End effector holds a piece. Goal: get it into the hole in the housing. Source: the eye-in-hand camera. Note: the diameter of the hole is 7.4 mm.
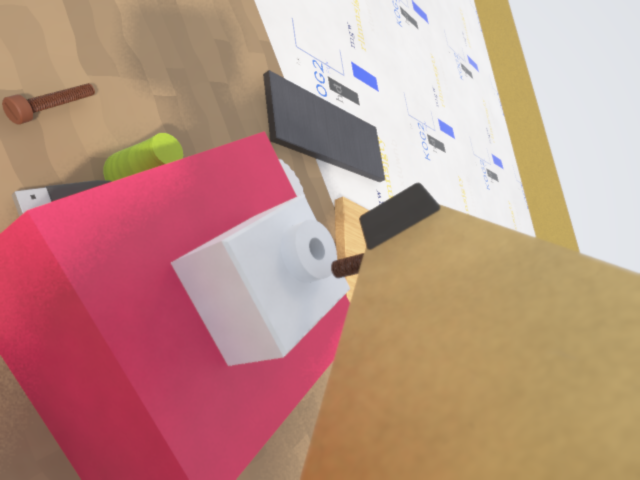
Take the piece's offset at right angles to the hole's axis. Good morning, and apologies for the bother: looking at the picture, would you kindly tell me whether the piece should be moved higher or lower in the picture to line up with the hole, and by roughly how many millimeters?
Higher, by 8.0 mm

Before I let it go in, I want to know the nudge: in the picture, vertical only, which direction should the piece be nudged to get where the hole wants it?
Up

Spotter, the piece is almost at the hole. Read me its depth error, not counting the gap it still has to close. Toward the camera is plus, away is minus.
-1.2 mm

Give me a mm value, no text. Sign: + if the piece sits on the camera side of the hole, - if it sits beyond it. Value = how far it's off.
-1.2
